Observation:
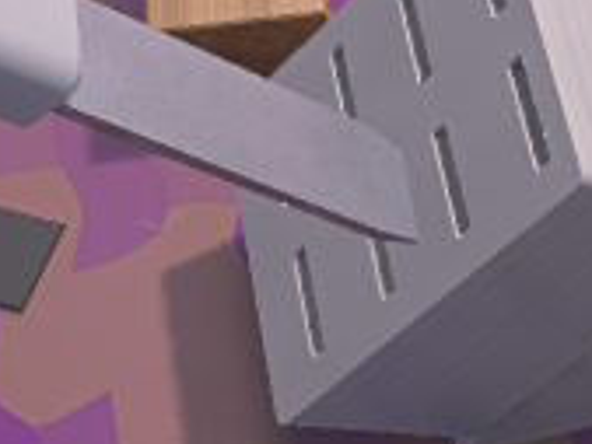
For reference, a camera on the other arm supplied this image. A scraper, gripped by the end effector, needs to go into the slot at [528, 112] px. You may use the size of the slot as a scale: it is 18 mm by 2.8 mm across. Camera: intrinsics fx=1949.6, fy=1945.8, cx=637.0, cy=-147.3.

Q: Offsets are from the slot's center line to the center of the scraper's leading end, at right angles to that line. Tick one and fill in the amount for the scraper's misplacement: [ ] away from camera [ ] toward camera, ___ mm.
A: Toward camera, 3 mm

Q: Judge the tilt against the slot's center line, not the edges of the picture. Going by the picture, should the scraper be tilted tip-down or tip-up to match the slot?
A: tip-up

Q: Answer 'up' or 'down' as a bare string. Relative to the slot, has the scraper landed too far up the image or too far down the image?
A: down

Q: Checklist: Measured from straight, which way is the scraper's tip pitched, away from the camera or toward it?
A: The tip is pitched 8° away from the camera.

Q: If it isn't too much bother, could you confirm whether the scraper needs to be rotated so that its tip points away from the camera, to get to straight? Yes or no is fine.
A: No
